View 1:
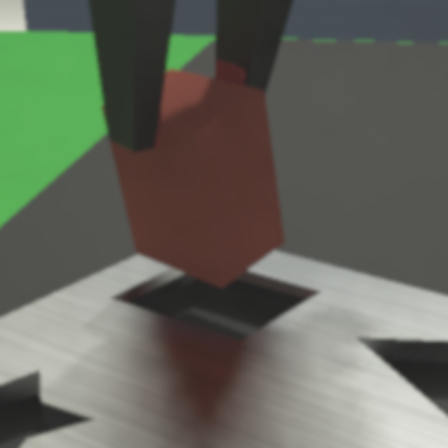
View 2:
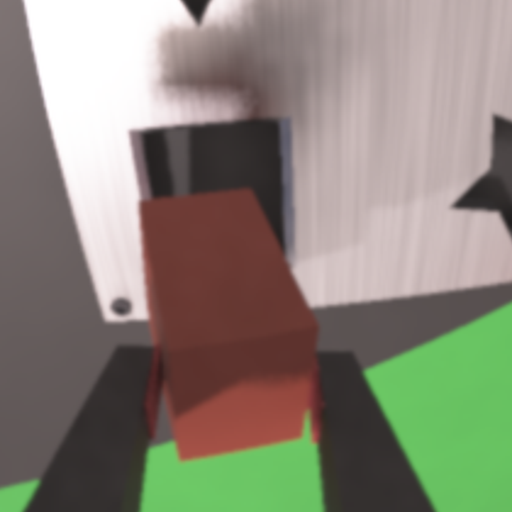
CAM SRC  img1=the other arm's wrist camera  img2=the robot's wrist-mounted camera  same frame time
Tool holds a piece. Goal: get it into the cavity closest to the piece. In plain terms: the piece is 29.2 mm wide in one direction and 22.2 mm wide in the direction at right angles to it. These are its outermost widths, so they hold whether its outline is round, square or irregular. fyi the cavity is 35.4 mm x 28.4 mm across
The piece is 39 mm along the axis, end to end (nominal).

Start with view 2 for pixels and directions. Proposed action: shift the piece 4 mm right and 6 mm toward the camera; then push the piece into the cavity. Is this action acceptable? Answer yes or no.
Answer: No. Tilt the piece's tail end 12.0° left, pivoting on its leading end. Roll it 5.8° counterclockwise, as seen from its tail end. Then make that move, and push it straight in.
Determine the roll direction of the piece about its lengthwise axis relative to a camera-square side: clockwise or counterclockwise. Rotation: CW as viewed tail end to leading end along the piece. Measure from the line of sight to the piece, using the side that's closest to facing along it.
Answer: clockwise
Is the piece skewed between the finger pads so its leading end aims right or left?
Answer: left
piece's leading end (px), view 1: (209, 248)
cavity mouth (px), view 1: (216, 294)
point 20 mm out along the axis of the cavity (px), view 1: (213, 215)
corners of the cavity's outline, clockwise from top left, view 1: (121, 297), (196, 260), (310, 292), (238, 335)
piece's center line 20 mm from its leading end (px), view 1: (196, 174)
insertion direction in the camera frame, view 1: [0.01, 0.88, 0.47]
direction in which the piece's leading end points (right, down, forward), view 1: [0.13, 0.78, 0.61]
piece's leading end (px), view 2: (196, 254)
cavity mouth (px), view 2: (217, 204)
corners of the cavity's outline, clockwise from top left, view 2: (138, 136), (281, 125), (287, 262), (163, 272)
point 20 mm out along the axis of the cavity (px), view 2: (218, 267)
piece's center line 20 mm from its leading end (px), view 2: (217, 321)
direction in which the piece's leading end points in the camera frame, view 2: [-0.28, -0.46, 0.84]
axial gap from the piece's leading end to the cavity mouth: 9 mm
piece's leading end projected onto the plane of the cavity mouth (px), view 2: (196, 227)
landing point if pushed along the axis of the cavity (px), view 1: (211, 282)
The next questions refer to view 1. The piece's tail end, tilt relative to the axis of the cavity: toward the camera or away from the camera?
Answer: toward
